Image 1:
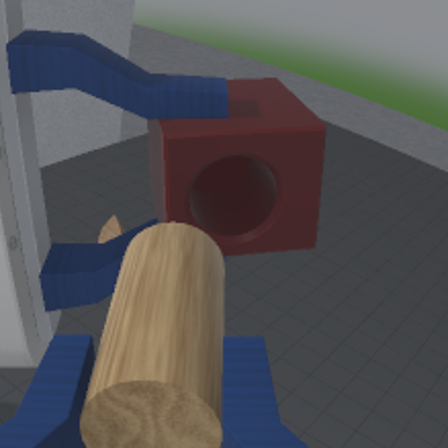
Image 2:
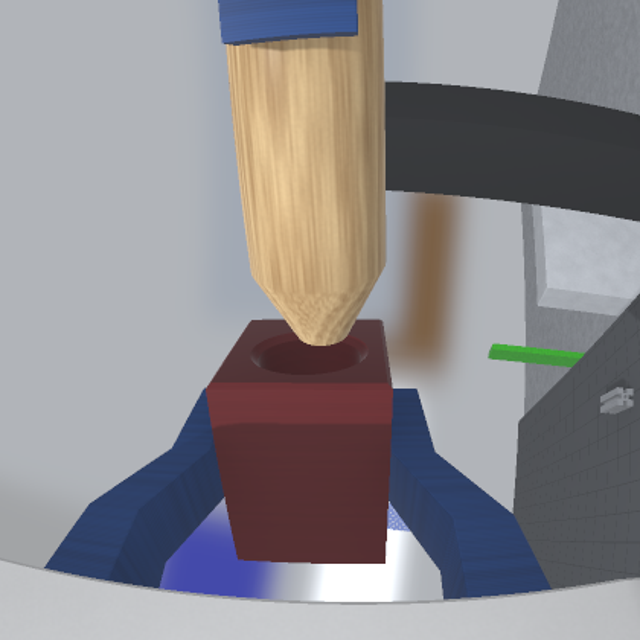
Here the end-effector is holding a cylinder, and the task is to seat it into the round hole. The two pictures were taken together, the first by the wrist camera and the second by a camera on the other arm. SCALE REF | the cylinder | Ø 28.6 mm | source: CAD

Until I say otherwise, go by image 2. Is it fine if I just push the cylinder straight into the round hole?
No. Swing the cylinder's tail end 3° to the right and 12° away from the viewer, pivoting on its tip. Move the cylinder 3.7 mm to the left and 20.9 mm away from the viewer. Then slide it straight in.
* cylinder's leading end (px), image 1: [177, 239]
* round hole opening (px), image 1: [235, 199]
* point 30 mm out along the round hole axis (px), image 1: [257, 245]
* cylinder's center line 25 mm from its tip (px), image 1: [171, 282]
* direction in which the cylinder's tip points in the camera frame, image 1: [0.02, -0.57, 0.82]
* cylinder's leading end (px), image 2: [323, 332]
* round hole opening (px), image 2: [309, 350]
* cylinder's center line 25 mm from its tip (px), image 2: [315, 227]
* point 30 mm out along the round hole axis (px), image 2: [305, 243]
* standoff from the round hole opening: 12.6 mm
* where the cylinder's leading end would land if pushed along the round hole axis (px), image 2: [324, 381]
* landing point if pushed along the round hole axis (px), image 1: [172, 220]
